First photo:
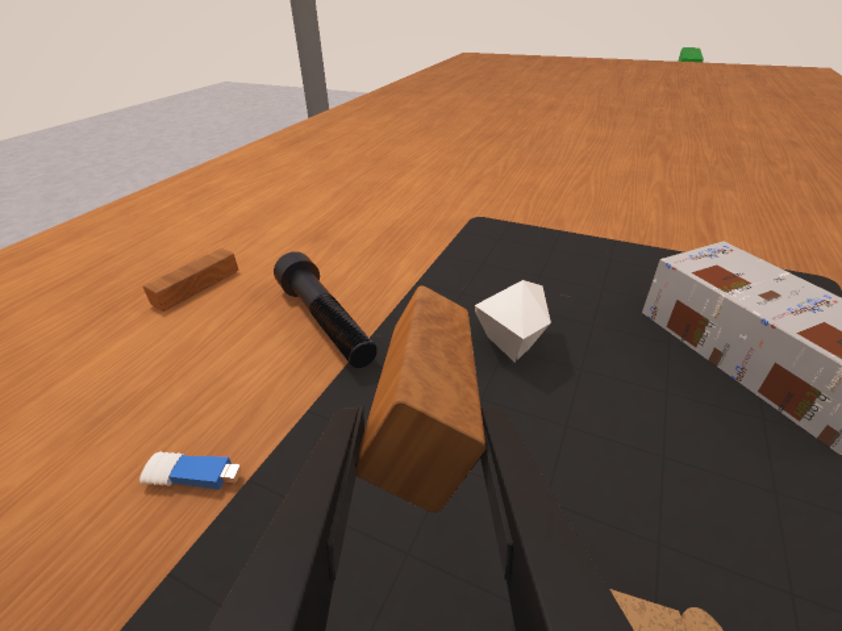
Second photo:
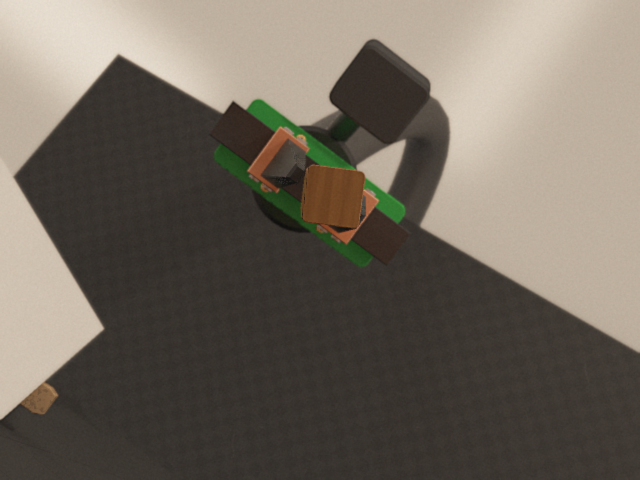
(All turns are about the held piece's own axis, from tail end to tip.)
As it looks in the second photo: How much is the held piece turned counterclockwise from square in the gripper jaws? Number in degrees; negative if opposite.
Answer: 29
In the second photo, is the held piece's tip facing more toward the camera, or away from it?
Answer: toward
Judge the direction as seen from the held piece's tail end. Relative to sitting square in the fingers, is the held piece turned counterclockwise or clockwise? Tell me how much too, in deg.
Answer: clockwise, 29 degrees
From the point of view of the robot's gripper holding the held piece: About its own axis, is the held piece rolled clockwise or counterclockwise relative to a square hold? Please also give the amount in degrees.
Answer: clockwise, 29 degrees
